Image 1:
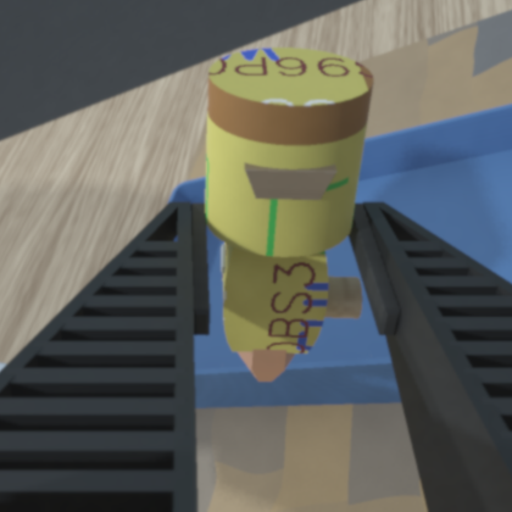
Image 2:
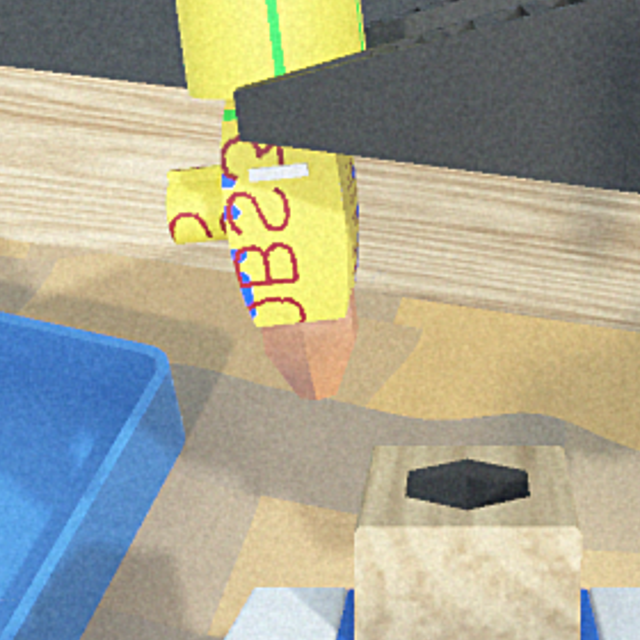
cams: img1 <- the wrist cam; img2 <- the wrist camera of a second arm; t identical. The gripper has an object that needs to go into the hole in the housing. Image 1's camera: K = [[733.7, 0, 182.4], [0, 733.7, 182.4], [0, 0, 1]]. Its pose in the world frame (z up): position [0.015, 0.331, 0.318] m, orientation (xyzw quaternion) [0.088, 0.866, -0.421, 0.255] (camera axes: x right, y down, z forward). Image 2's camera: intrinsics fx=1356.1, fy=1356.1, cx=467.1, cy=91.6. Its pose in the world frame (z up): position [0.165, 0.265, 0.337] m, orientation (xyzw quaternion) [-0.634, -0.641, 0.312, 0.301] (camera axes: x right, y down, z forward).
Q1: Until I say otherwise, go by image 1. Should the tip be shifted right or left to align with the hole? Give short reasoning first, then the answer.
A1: Tip at (264, 373), hole at (112, 445)
Gap along the axis ≈ 0.4 mm
Pushed straight in, it lands at (264, 374)
Its miss has a component of 143.7 px right
Scale that way ≈ 5.55 px/mm
Offset = 143.7 / 5.55 = 25.9 mm
Answer: left
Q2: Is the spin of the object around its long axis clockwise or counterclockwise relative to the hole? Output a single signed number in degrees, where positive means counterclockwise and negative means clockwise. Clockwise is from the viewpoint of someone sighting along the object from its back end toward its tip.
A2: 0
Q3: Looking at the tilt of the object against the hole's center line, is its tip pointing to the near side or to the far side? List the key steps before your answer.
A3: If it were straight, the object would be seen about 37° from end-on
It's seen about 43° from end-on
Its back end leans 43 - 37 = 6° to the far side, so its tip points to the near side
Answer: near side
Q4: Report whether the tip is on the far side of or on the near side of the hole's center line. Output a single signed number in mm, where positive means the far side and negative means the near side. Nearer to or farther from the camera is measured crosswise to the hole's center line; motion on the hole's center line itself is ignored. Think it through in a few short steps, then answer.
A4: Image 1: tip at (264, 373), hole at (112, 445)
Image 2: tip at (319, 392), hole at (467, 483)
Let g be the gap along the axis, d the offset away from image 1's camera, and s the offset to the right in image 1
s ≈ 25.9 mm
In image 1 it looks 11.5 mm out along the axis: 0.51 g + 0.84 d - 0.16 s = 11.5
In image 2 it looks 9.9 mm out along the axis: 0.94 g + 0.02 d + 0.35 s = 9.9
Solving: g = 0.5 mm, d = 18.3 mm
Answer: 18.3
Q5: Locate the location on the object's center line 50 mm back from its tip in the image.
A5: (284, 143)
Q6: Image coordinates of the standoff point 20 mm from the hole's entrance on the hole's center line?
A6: (110, 375)
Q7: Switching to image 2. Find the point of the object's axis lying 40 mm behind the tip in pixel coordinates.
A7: (274, 44)
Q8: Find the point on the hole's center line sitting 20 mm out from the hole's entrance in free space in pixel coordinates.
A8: (467, 273)
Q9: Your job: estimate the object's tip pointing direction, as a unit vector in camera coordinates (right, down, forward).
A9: [0.11, 0.99, 0.14]
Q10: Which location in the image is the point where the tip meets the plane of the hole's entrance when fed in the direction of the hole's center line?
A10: (319, 396)
